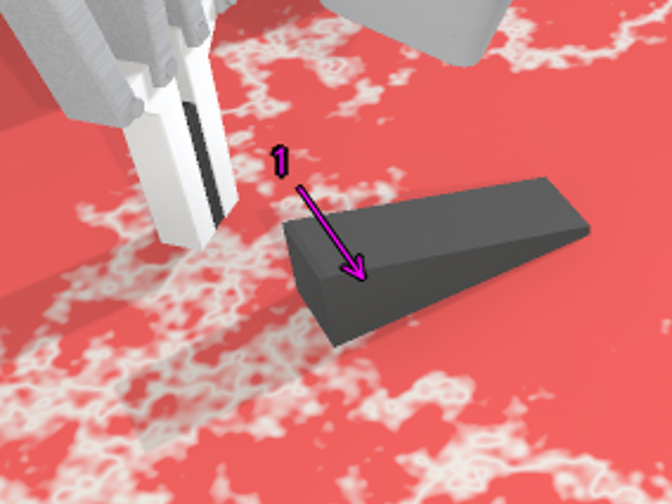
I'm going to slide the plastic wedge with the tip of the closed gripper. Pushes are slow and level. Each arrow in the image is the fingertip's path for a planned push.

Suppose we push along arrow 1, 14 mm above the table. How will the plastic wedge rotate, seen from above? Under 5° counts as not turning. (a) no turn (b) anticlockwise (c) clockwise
b
